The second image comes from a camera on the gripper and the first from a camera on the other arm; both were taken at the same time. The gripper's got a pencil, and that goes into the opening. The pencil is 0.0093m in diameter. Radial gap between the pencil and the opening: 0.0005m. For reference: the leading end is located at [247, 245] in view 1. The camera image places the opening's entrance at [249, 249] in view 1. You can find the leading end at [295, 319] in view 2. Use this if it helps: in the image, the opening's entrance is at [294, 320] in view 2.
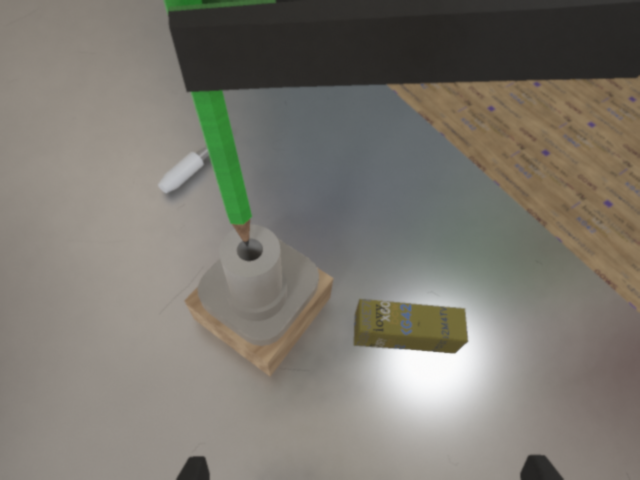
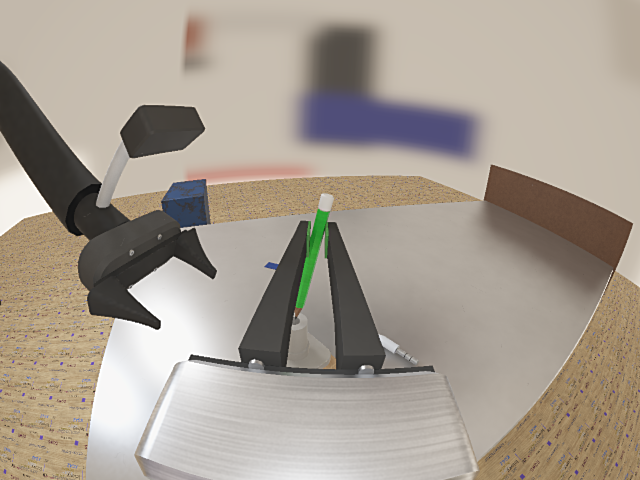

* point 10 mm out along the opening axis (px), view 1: [247, 236]
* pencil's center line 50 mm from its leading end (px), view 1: [218, 136]
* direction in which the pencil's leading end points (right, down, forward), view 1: [0.05, 0.67, 0.74]
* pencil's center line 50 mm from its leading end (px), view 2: [307, 271]
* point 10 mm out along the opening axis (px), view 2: [294, 312]
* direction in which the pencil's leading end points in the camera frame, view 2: [-0.24, 0.90, 0.37]
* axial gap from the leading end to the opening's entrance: 2 mm
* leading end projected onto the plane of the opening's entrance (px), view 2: [295, 320]
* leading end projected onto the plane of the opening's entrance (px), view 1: [247, 247]
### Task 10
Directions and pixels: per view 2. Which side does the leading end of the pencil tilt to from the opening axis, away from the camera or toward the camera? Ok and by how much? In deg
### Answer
toward, 2 degrees
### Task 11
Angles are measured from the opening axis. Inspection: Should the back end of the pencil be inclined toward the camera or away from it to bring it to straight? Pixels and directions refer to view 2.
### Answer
The back end should be inclined 2° toward the camera.
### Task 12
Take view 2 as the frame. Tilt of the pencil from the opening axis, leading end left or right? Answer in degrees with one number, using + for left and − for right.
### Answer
+12
